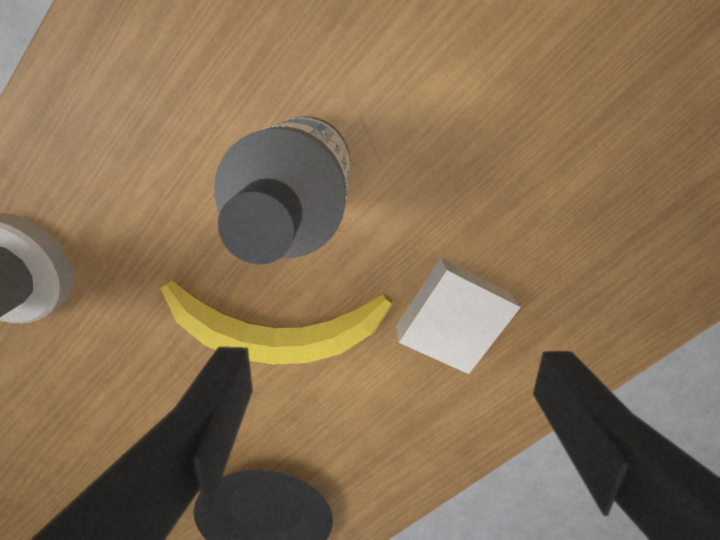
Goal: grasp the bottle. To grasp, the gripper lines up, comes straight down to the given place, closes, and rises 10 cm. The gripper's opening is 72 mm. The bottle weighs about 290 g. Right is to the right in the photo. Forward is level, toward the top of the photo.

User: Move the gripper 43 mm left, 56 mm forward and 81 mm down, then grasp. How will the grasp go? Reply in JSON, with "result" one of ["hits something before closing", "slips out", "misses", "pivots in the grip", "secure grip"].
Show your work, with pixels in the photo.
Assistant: Open fingertips: (173, 115) and (362, 119)
Their height above the table: 144 mm
Way in: clear.
Between the pads: nothing. They close 17 mm to the side of it.
Answer: {"result": "misses"}
